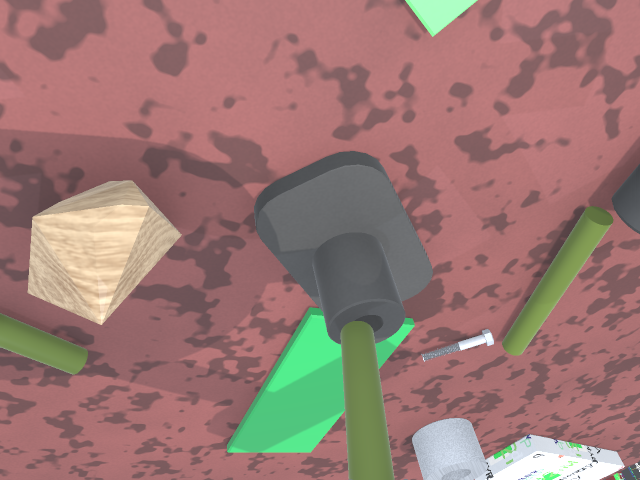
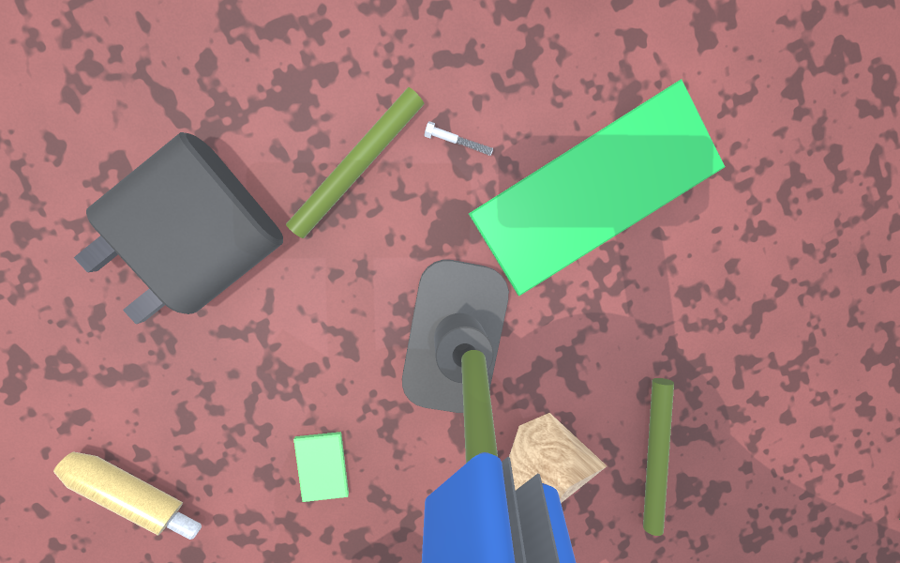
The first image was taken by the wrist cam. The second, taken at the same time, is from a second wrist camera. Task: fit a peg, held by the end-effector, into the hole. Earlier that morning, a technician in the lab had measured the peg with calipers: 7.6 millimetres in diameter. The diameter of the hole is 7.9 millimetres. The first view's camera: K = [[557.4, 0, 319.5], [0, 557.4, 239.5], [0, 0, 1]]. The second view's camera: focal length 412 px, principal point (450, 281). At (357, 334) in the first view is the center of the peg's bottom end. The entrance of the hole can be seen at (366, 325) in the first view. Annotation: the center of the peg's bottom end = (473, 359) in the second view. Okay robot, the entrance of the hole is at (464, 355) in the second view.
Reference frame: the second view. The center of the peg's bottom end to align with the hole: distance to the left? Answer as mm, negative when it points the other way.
2.2

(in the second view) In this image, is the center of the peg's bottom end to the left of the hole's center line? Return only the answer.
No

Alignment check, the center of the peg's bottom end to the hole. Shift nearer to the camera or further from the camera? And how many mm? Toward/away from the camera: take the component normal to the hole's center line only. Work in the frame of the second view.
Nearer, 1.7 mm

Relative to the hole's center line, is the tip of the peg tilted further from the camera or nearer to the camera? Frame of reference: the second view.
Nearer

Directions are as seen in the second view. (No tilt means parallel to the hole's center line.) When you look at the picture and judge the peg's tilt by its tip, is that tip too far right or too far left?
The tip is too far right.

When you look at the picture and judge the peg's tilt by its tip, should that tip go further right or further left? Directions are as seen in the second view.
The tip should go further left.
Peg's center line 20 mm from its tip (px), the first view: (363, 397)
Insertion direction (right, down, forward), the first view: [-0.17, -0.72, 0.68]
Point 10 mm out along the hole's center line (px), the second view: (468, 366)
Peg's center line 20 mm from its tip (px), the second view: (477, 407)
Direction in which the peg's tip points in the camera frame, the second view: [0.00, -0.47, 0.88]
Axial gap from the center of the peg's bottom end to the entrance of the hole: 1.5 mm
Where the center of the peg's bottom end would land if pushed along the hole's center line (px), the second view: (472, 358)
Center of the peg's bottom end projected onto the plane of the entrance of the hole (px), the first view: (355, 328)
